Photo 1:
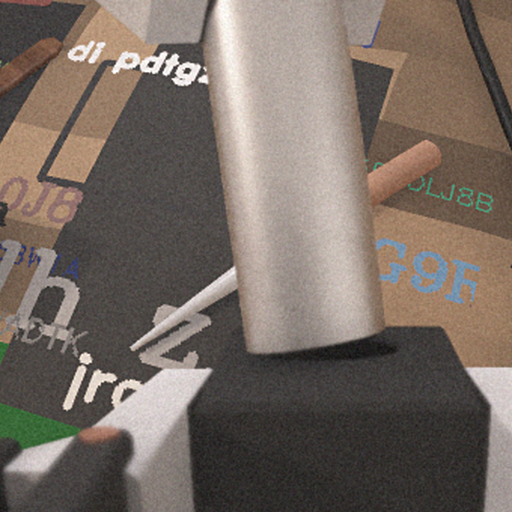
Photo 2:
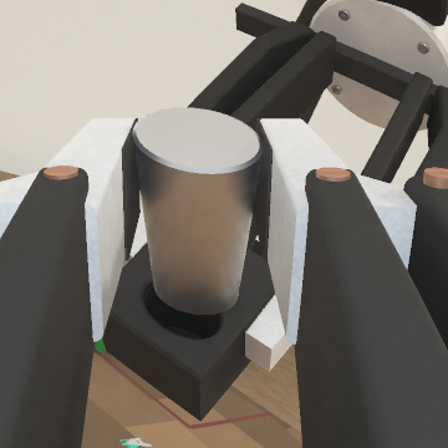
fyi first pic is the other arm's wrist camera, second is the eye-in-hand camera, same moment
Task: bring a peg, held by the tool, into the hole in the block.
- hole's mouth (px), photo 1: [324, 345]
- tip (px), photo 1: [318, 342]
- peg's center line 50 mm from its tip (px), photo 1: [276, 40]
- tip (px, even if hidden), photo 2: [195, 291]
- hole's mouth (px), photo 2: [181, 306]
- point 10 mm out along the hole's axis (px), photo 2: [179, 289]
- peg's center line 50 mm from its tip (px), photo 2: [196, 203]
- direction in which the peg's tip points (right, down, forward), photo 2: [0.06, 0.56, 0.83]
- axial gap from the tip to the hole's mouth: 2.2 mm
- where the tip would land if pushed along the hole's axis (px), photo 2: [195, 295]
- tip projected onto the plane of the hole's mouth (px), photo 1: [318, 355]
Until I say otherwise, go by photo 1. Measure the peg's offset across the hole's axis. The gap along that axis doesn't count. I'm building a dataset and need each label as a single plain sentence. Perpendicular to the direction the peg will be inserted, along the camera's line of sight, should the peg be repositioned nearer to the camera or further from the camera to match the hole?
It should be repositioned further from the camera.
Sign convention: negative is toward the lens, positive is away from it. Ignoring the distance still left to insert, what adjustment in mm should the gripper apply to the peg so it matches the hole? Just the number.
5.5
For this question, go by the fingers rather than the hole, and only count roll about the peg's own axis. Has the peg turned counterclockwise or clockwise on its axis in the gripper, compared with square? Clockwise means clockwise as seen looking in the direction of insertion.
clockwise
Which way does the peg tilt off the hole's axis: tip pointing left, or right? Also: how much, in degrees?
right, 6°
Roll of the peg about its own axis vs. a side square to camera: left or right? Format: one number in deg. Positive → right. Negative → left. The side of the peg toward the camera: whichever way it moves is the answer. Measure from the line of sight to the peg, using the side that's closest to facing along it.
23
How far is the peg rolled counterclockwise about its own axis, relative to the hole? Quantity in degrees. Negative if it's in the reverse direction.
26
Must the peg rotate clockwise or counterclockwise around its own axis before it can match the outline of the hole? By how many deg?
clockwise, 26°
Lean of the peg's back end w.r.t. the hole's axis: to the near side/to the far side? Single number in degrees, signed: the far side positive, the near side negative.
6
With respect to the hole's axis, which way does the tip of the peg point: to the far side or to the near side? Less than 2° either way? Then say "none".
near side
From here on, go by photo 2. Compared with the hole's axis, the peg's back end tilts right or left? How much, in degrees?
right, 1°
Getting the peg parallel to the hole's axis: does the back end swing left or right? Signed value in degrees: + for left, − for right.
1
